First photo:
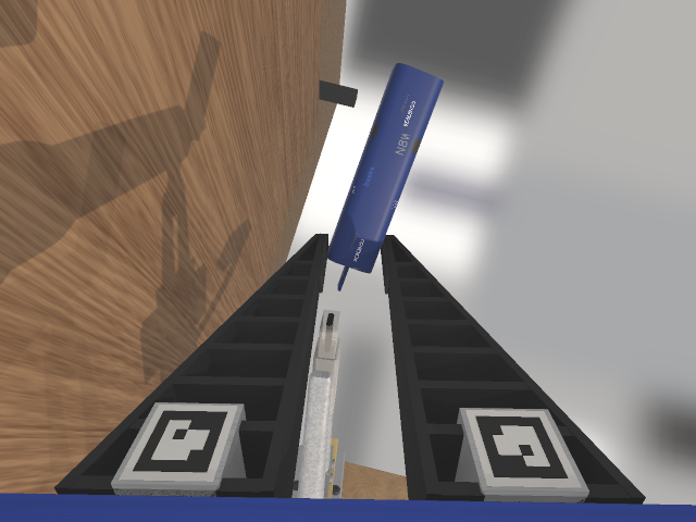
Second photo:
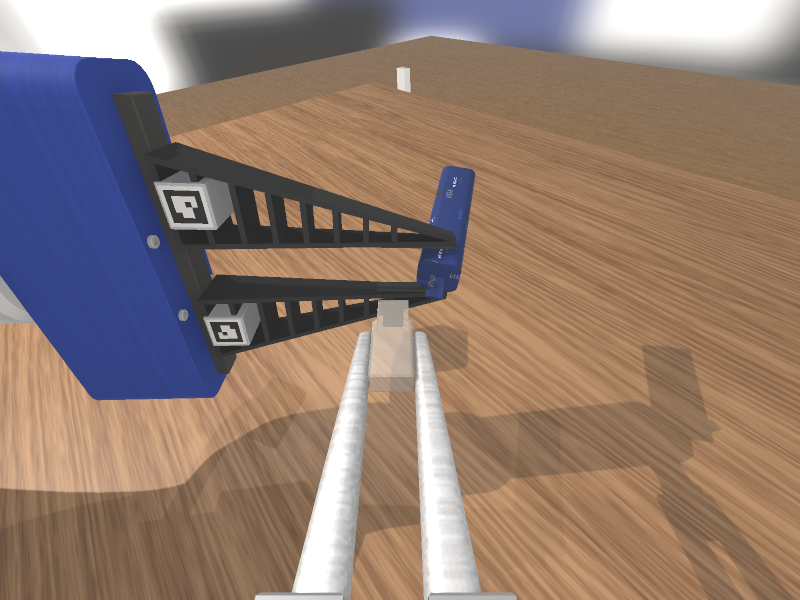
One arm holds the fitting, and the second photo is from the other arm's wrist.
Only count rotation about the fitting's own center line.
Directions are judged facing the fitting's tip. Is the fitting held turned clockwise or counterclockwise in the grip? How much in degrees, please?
clockwise, 2.7°

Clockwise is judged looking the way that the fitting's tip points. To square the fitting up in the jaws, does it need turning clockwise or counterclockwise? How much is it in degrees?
clockwise, 2.7°
